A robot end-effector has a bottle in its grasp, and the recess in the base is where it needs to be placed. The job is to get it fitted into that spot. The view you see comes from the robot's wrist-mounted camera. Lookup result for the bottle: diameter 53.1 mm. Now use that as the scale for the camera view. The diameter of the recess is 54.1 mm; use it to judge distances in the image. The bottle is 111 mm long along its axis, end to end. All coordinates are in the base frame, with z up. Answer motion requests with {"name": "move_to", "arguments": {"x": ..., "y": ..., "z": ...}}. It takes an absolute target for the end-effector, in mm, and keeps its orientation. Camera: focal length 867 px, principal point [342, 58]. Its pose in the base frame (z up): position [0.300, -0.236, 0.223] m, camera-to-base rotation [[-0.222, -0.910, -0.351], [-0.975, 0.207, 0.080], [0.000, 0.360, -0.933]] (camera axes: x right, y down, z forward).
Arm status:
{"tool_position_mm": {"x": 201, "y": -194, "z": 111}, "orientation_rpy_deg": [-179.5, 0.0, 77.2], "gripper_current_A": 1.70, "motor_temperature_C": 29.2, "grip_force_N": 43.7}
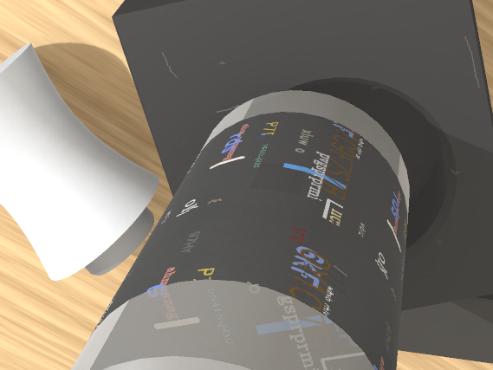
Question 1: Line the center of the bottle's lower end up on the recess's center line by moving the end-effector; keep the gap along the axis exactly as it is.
{"name": "move_to", "arguments": {"x": 198, "y": -203, "z": 111}}

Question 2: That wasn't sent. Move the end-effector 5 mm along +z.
{"name": "move_to", "arguments": {"x": 201, "y": -194, "z": 116}}
